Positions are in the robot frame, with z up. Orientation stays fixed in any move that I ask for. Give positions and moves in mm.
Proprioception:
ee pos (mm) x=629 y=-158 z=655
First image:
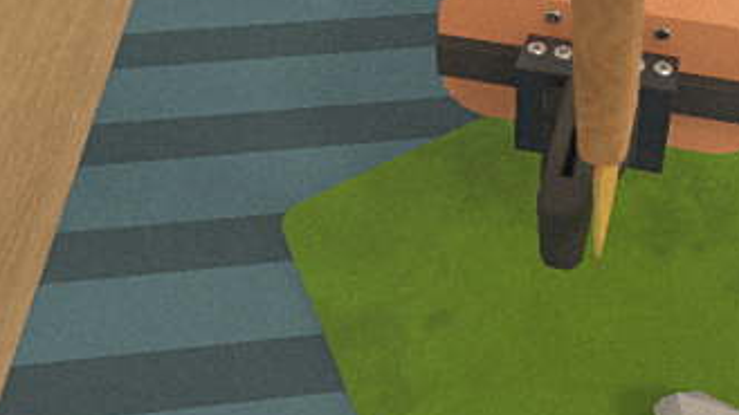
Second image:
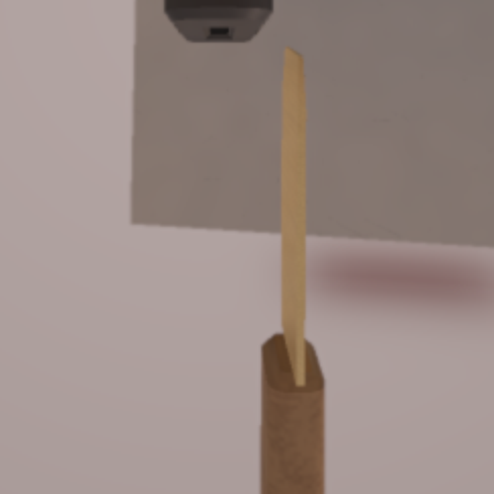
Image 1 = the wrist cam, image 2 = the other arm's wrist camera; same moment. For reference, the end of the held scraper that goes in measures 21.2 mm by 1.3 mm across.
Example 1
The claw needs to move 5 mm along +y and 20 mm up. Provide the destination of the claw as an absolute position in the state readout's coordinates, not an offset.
x=629 y=-153 z=675
